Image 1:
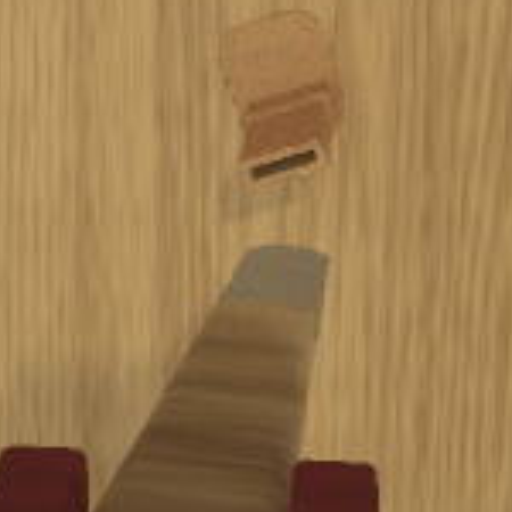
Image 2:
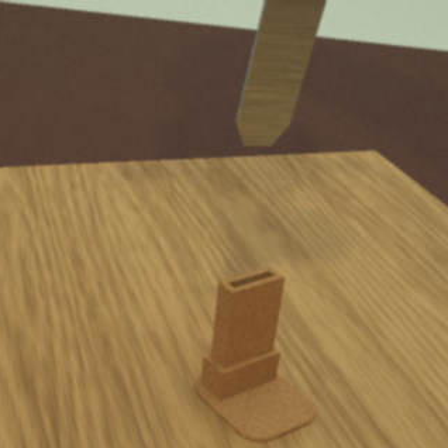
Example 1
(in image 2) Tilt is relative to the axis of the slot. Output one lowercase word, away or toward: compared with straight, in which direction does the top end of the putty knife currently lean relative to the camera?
toward
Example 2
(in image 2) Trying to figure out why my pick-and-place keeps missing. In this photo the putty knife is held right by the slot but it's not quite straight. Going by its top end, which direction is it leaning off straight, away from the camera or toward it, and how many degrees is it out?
Toward the camera, 14°
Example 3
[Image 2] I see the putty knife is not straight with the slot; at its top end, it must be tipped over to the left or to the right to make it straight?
It must be tipped to the left.
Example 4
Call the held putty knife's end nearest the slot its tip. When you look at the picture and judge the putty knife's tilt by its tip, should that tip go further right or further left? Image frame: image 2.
The tip should go further right.
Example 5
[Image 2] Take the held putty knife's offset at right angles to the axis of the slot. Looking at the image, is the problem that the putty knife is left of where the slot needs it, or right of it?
It's left of it.
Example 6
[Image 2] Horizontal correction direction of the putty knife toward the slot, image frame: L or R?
R
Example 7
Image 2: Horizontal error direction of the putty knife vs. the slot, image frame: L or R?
L
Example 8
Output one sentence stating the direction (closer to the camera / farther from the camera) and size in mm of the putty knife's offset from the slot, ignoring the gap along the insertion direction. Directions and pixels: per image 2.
The putty knife is 4 mm closer to the camera.
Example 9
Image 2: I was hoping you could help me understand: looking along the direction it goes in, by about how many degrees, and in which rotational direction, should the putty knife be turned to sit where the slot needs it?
22° counterclockwise
